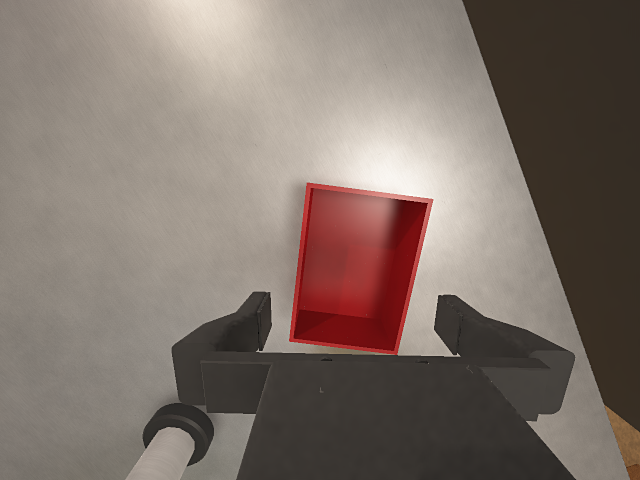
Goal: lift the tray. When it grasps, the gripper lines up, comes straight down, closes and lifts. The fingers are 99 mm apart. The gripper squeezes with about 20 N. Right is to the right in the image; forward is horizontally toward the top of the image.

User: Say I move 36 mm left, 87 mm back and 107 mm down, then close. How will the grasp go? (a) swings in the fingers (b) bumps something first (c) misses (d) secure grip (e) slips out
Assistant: b

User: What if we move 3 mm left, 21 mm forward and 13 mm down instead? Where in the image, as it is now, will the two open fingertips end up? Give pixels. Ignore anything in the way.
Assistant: (270, 269) and (425, 271)

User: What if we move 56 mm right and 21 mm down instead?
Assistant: (358, 294) and (503, 296)

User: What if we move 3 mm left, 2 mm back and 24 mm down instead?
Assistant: (275, 294) and (415, 296)

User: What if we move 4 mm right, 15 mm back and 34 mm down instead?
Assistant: (287, 304) and (417, 306)

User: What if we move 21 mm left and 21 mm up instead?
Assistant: (221, 329) and (412, 333)

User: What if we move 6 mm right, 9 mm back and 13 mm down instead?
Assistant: (285, 311) and (433, 314)

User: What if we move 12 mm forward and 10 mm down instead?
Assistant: (273, 284) and (430, 287)

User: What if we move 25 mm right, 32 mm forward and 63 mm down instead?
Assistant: (316, 236) and (435, 237)
